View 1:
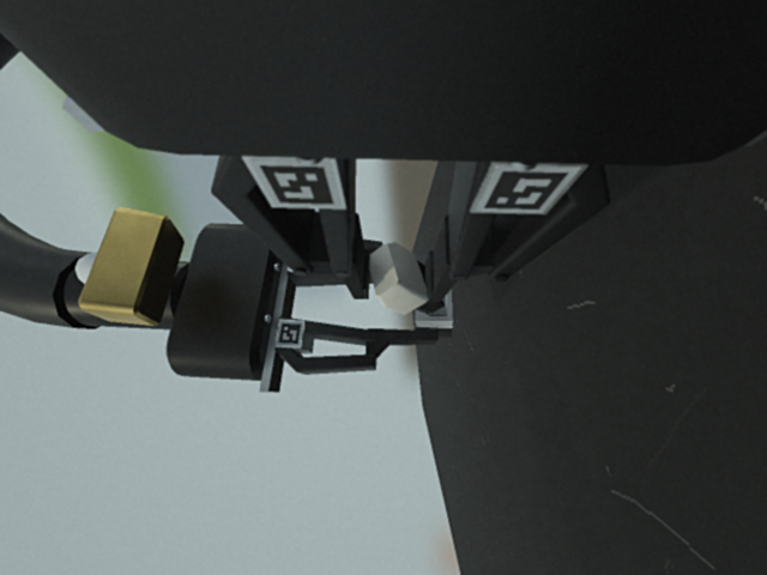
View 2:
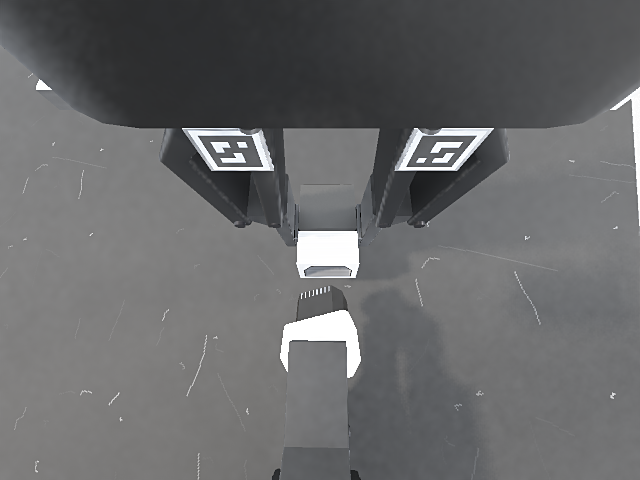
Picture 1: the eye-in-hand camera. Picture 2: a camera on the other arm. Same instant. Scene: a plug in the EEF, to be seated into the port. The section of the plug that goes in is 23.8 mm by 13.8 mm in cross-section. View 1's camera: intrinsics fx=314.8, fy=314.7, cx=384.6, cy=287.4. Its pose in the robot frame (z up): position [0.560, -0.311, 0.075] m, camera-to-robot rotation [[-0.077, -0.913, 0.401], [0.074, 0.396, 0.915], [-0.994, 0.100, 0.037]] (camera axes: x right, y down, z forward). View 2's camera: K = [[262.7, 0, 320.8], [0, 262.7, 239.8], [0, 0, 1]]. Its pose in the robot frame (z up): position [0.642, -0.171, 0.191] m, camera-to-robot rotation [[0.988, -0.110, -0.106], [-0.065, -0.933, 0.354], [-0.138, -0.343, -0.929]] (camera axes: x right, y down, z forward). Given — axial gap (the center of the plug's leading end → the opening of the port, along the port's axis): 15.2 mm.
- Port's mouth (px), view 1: [433, 295]
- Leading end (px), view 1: [428, 293]
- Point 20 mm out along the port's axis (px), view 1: [431, 283]
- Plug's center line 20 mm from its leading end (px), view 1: [406, 281]
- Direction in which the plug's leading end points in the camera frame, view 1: [0.64, 0.30, 0.71]
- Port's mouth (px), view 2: [327, 271]
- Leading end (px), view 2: [320, 298]
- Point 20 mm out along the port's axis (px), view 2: [328, 308]
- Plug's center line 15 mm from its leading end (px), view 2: [320, 322]
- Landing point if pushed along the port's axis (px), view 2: [320, 270]
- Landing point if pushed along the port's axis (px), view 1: [429, 301]
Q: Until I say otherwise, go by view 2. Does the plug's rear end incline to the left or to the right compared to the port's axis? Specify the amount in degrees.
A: 1 degree right
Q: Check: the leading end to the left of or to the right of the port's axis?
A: Left
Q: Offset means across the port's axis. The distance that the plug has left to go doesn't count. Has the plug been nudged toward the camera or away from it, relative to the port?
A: Toward it
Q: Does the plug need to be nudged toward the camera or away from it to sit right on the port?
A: Away from it
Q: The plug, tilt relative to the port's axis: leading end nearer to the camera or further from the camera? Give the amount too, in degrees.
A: 29 degrees further
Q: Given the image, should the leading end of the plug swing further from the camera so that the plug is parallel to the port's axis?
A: No
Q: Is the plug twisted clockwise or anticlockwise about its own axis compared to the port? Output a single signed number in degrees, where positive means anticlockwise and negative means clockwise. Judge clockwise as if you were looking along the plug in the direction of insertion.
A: 19
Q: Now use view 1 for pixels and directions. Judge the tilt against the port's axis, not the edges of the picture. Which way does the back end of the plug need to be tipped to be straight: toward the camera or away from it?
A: The back end needs to be tipped toward the camera.
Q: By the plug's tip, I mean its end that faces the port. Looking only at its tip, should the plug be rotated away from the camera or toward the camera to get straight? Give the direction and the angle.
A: Away from the camera, 6°
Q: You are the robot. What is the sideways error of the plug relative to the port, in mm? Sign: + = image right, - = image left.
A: -3 mm
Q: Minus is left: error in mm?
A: -3 mm
